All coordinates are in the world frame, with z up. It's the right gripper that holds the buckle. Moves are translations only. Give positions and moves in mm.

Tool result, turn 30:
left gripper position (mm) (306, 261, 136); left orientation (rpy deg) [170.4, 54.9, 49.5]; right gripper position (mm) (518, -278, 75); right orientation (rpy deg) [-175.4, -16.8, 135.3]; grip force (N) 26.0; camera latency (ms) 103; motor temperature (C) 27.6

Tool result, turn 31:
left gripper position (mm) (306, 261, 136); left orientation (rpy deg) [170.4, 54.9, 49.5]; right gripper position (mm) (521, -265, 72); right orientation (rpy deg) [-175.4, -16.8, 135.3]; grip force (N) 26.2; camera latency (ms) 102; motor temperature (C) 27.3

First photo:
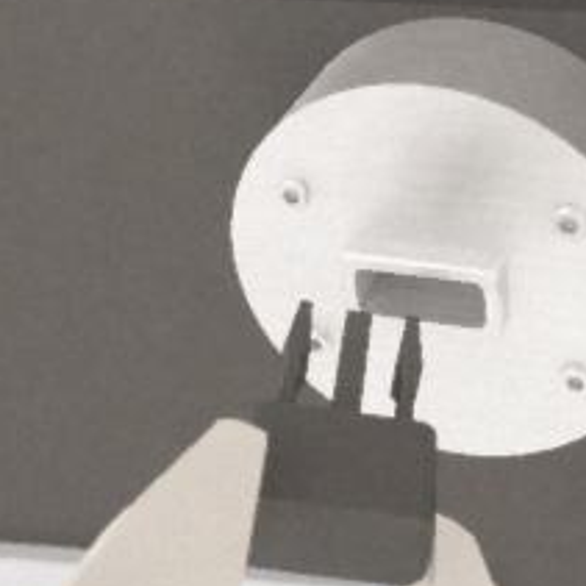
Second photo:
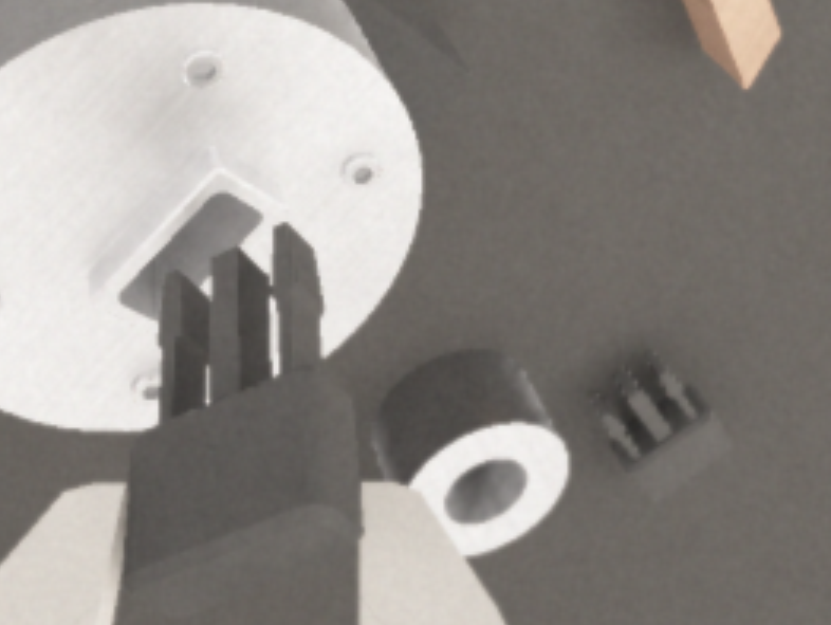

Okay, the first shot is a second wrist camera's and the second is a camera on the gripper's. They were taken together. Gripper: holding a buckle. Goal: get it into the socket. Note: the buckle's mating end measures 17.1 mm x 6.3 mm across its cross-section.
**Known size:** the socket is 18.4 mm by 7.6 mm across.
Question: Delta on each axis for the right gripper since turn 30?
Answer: (3, 13, -3)
